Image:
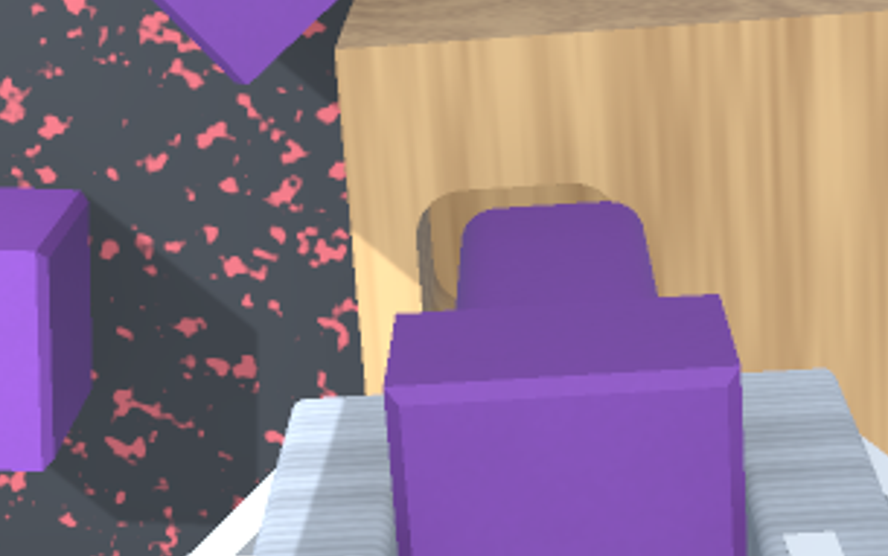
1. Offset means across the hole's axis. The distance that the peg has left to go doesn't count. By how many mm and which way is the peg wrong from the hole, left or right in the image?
3.0 mm right
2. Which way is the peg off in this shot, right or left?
It's off to the right.
